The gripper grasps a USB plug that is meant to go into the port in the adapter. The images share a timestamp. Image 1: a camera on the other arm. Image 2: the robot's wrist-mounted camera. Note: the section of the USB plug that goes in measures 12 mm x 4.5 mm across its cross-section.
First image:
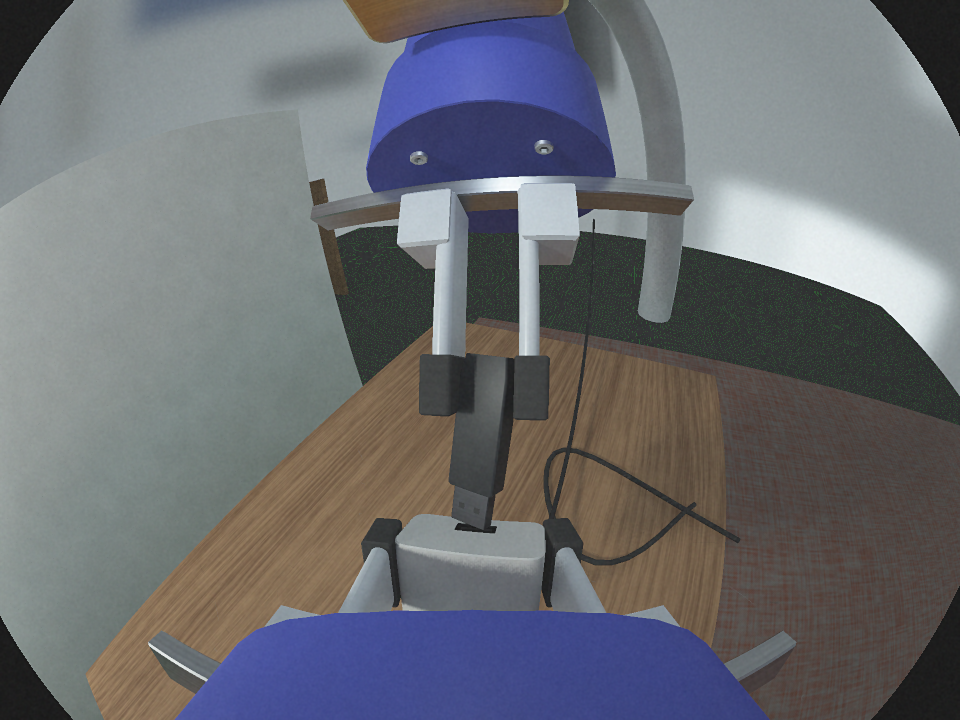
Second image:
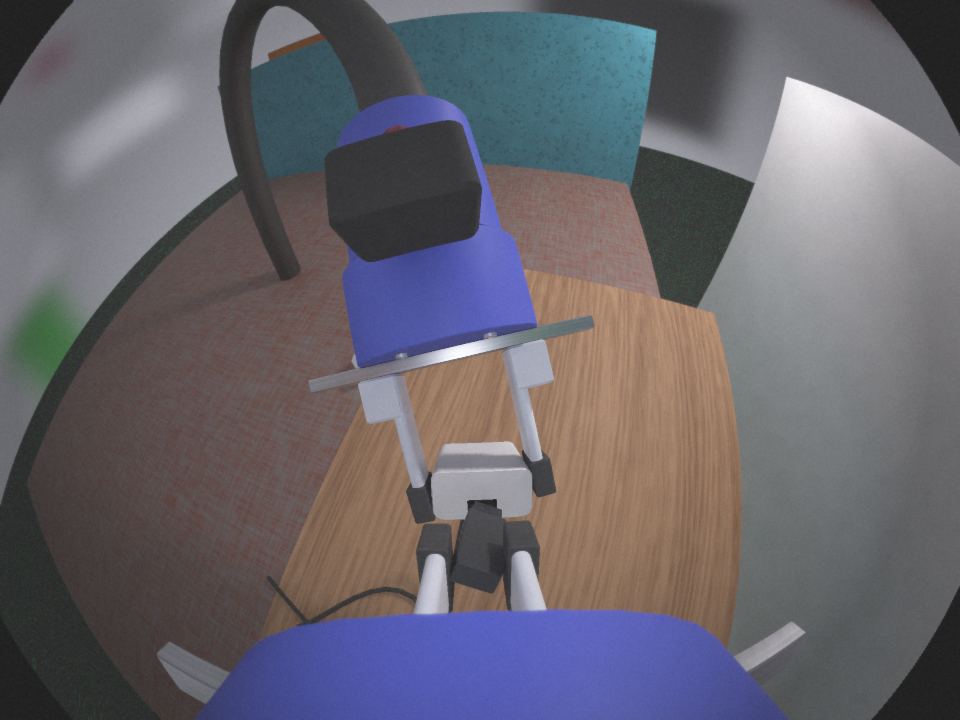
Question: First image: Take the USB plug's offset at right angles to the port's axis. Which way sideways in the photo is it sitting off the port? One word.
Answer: left
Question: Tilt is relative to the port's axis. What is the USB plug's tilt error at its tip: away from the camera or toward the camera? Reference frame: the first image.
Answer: The tip is off by 2° away from the camera.
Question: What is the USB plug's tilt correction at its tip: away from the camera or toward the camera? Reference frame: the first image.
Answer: The tip needs 2° toward the camera.
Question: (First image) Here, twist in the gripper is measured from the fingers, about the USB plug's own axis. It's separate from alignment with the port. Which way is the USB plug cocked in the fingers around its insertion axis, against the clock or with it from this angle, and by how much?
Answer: With the clock, 21°
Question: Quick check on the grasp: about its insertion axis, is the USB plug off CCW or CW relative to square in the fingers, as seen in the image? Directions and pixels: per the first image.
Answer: CW
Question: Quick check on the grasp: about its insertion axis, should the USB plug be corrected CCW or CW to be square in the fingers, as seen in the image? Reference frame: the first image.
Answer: CCW
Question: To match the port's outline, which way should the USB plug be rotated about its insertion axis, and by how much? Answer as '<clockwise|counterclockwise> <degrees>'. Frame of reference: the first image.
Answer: counterclockwise 21
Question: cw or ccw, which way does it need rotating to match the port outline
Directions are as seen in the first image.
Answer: ccw
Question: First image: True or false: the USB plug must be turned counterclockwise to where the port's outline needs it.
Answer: True
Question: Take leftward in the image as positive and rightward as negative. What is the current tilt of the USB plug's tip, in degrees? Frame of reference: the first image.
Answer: 7°
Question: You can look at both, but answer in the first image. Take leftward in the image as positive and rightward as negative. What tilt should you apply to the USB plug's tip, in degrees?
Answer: -7°
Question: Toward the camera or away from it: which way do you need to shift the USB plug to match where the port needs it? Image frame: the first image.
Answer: Toward
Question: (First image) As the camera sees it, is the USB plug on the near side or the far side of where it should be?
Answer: the far side
